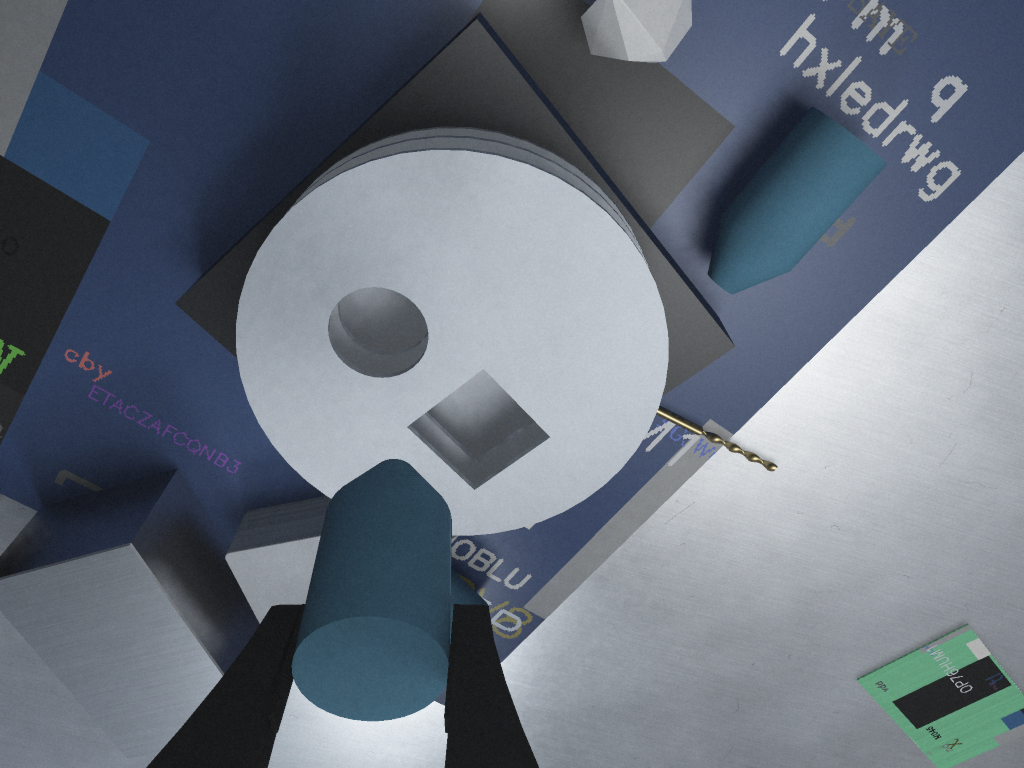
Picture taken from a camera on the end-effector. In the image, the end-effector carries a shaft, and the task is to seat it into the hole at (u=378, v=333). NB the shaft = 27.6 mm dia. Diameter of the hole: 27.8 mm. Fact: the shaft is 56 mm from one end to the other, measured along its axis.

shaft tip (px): (394,476)
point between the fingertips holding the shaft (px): (381,611)
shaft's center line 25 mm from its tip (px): (385,549)
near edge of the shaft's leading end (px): (399,459)
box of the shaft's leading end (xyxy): [372, 458, 416, 494]
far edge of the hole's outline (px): (367,375)
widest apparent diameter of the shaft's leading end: 45 px
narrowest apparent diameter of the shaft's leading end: 35 px
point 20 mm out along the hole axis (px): (366,367)
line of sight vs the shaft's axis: 38 degrees
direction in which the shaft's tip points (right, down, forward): [-0.05, -0.51, 0.86]
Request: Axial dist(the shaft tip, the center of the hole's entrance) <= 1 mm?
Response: no
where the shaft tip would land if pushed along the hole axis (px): (415,384)
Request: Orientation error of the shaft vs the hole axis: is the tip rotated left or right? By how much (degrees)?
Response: left, 3 degrees
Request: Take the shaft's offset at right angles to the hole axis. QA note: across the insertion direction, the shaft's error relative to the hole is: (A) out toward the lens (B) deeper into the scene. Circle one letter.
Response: B
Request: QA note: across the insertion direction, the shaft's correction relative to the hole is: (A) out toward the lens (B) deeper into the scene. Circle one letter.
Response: A
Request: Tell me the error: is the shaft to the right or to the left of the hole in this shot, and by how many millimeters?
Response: To the right, 13.6 millimeters
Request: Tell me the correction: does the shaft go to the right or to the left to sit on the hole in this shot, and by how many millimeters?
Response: To the left, 13.6 millimeters
